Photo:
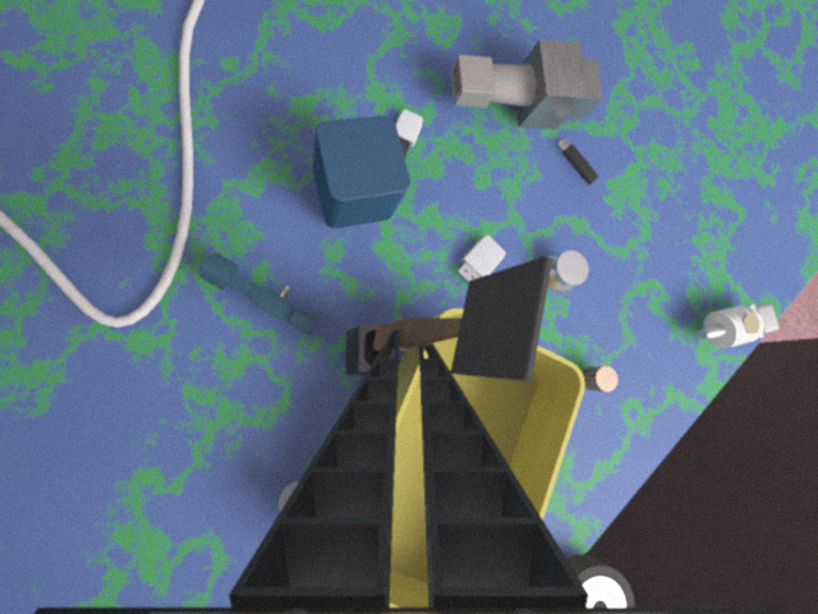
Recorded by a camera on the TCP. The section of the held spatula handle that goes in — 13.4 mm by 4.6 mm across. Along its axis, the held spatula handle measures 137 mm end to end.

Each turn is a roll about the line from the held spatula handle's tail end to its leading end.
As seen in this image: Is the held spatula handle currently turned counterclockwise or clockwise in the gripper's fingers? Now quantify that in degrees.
14° clockwise
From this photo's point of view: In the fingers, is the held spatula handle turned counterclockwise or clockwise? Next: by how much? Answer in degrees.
14° clockwise
